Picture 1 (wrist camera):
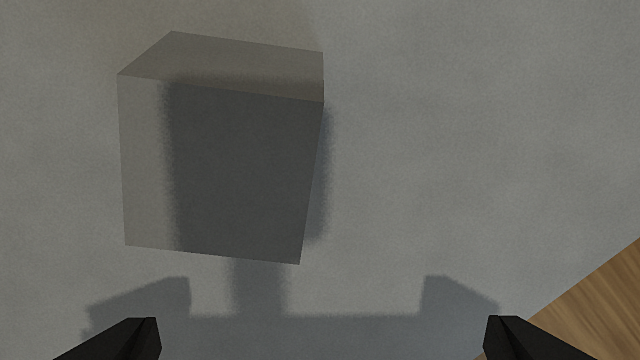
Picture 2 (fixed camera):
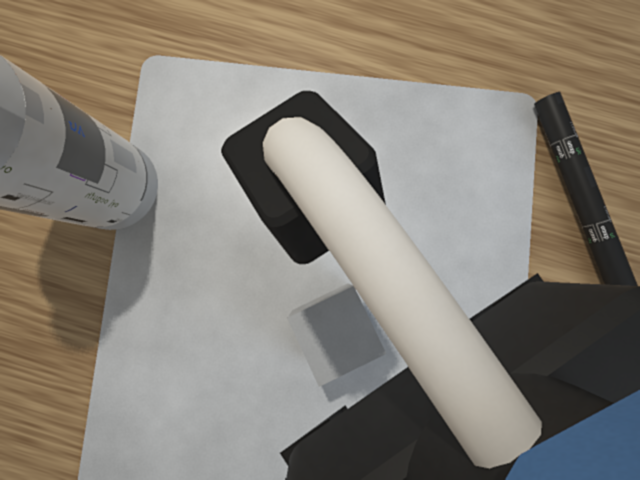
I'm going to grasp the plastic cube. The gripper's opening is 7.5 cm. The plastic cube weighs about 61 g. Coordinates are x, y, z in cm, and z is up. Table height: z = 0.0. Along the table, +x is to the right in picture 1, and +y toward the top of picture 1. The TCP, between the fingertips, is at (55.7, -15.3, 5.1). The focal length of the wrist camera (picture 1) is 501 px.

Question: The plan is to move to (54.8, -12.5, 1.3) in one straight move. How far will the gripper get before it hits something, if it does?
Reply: About 1.9 cm

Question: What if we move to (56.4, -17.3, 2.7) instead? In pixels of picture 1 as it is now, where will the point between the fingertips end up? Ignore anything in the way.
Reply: (345, 322)
